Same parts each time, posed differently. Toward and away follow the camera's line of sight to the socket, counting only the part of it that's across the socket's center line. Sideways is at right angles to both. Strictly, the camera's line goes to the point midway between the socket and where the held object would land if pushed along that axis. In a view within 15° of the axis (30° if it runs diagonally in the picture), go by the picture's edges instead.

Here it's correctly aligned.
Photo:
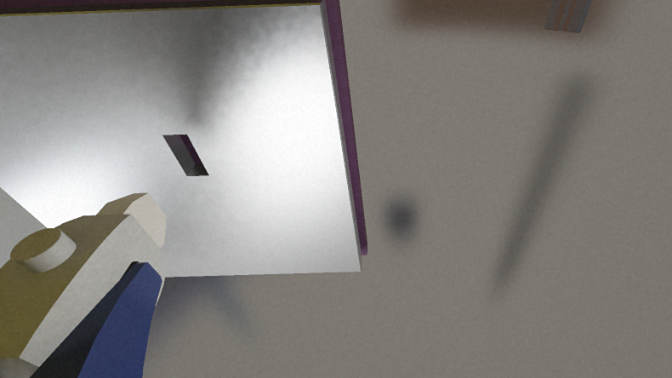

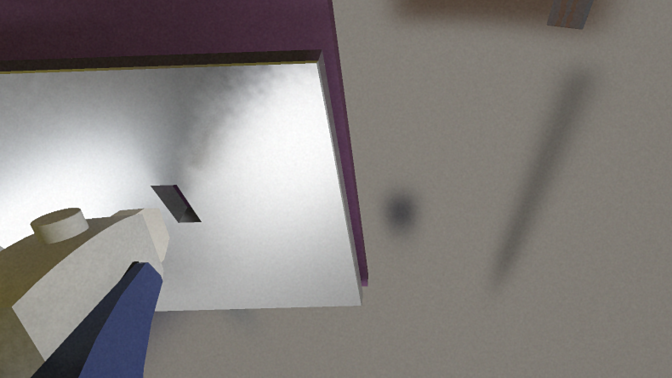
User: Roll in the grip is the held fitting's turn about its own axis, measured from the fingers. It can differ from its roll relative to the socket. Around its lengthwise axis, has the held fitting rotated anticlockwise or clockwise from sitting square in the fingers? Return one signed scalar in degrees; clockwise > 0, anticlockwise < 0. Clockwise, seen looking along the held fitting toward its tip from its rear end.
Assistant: -2

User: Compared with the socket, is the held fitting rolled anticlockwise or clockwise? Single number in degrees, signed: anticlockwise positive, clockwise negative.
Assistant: 2

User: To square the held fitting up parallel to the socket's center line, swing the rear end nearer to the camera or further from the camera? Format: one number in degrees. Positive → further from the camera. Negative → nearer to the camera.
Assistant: 18

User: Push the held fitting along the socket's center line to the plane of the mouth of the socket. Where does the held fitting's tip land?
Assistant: (171, 202)

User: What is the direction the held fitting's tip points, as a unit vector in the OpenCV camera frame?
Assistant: [-0.04, -0.34, 0.94]

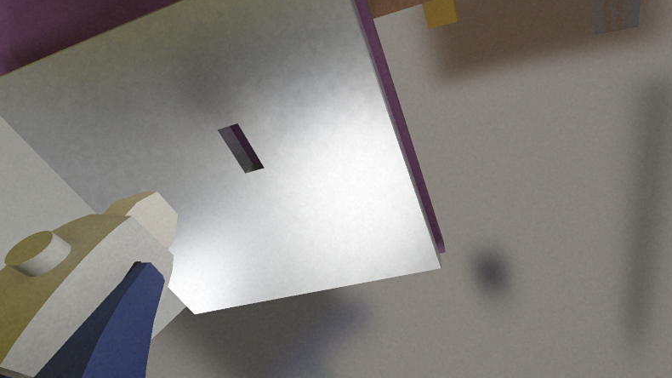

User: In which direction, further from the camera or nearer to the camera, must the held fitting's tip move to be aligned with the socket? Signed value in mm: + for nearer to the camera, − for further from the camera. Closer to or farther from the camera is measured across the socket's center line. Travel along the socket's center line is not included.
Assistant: 11.2

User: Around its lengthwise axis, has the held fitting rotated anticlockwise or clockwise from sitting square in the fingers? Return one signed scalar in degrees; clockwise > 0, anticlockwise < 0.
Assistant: -4

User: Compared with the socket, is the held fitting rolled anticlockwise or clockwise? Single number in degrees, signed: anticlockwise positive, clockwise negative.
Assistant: -13

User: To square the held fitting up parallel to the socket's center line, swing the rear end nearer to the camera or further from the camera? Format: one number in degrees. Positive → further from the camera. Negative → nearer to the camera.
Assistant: -13

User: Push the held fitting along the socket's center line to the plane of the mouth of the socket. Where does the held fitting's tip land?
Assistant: (210, 158)

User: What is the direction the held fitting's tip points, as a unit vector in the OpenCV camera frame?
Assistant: [0.13, -0.69, 0.72]

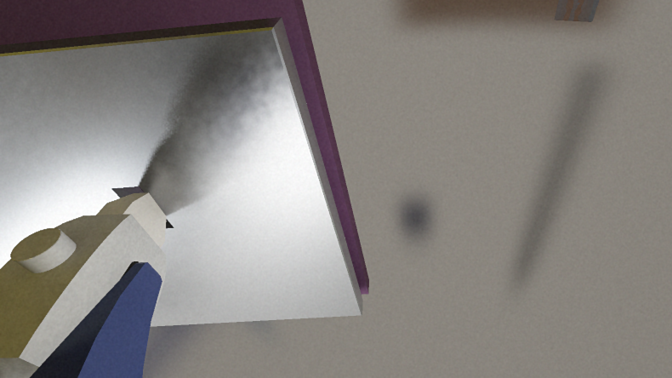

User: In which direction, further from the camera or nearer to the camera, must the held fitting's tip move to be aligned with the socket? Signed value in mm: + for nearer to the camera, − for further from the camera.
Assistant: -3.2

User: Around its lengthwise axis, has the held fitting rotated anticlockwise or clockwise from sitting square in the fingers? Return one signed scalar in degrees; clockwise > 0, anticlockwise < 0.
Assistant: 0

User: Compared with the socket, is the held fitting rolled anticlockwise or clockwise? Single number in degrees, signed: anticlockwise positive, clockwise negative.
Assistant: -3

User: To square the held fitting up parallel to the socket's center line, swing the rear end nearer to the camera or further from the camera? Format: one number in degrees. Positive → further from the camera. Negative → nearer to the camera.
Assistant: 0

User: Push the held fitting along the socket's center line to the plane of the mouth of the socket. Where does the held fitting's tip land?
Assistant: (151, 204)

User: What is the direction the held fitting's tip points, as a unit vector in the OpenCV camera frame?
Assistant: [-0.01, -0.65, 0.76]

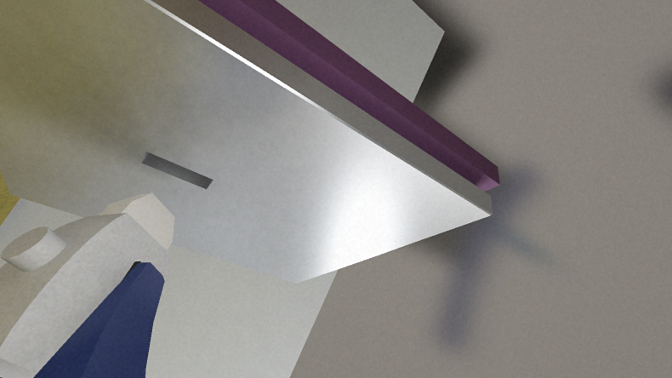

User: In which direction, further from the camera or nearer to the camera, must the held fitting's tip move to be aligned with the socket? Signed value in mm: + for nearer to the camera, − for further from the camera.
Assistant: 5.8

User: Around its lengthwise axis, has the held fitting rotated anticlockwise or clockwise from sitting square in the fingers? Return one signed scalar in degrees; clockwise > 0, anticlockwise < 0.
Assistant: -10

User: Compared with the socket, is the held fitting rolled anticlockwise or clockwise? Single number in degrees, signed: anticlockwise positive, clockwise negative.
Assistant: -38

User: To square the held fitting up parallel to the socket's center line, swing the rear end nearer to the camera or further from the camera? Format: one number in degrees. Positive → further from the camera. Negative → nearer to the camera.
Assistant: 12

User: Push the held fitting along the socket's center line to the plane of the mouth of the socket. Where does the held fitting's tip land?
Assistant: (174, 179)

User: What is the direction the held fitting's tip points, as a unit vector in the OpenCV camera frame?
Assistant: [0.07, -0.64, 0.77]

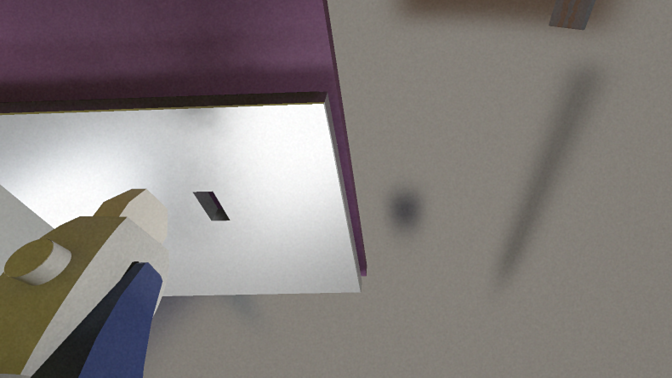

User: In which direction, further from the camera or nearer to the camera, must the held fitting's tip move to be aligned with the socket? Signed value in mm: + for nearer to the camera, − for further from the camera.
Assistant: -26.2

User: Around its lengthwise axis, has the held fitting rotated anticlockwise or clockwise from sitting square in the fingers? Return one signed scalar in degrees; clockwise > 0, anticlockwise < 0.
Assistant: 0

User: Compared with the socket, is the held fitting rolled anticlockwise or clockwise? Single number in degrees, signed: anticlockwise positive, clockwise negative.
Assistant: 0

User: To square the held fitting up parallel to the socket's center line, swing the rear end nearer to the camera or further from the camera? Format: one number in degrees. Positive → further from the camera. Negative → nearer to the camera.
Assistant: -7

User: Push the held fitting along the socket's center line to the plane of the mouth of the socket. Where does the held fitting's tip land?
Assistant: (190, 145)

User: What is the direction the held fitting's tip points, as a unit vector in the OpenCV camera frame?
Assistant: [0.05, -0.75, 0.66]
